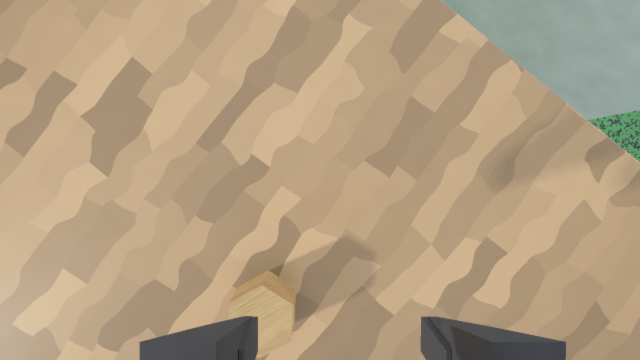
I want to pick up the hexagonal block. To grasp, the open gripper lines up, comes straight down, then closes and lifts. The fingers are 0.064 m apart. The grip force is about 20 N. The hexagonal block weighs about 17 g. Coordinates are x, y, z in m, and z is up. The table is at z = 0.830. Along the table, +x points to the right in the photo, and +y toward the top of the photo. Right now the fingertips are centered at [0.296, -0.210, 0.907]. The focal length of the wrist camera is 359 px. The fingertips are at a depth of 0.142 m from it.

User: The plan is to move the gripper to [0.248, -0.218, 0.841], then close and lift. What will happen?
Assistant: It's held firmly, and lifts cleanly.
